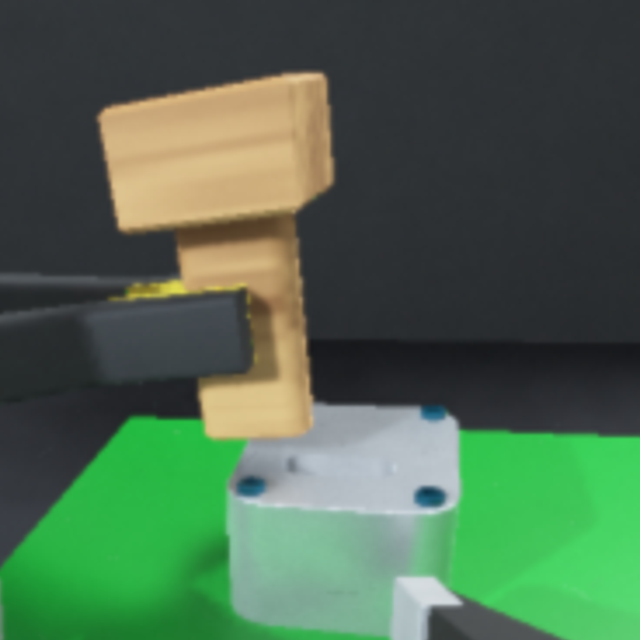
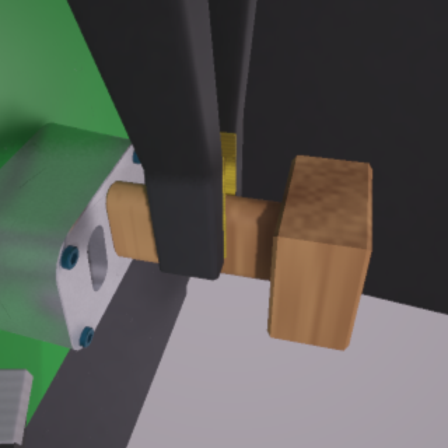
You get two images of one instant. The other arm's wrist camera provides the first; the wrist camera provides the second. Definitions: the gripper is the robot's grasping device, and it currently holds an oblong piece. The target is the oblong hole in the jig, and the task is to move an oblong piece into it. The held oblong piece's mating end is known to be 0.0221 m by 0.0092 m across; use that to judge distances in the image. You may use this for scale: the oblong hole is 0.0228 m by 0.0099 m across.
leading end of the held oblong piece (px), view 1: [259, 431]
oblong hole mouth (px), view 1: [338, 465]
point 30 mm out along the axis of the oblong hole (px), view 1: [343, 313]
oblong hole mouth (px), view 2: [98, 259]
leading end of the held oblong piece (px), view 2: [116, 219]
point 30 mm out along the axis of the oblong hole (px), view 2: [203, 285]
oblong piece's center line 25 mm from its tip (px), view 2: [212, 233]
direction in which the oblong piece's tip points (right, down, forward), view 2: [-0.97, -0.14, 0.18]
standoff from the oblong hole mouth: 6.2 mm
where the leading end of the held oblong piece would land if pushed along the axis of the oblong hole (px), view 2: [93, 213]
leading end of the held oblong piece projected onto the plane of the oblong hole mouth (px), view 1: [259, 460]

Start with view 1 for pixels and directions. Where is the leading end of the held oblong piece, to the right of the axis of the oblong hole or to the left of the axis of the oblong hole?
left

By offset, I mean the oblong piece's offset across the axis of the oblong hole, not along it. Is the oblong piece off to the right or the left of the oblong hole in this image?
The left

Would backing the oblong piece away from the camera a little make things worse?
Yes

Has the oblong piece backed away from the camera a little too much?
Yes

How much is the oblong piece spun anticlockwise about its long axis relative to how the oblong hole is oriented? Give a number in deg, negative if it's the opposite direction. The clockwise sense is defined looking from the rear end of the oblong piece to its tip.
-3.5

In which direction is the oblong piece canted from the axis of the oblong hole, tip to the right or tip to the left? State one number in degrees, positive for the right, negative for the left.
5.8

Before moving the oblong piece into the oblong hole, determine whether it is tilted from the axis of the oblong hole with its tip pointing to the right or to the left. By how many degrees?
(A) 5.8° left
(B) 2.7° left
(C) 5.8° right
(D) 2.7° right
C

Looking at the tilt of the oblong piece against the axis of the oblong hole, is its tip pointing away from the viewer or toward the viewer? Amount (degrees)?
toward, 1.5°

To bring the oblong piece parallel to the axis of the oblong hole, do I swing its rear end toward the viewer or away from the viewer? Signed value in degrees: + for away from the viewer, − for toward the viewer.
-1.5

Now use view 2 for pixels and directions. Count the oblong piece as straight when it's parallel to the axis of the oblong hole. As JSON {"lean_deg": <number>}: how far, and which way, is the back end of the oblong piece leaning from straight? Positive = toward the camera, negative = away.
{"lean_deg": 4.1}
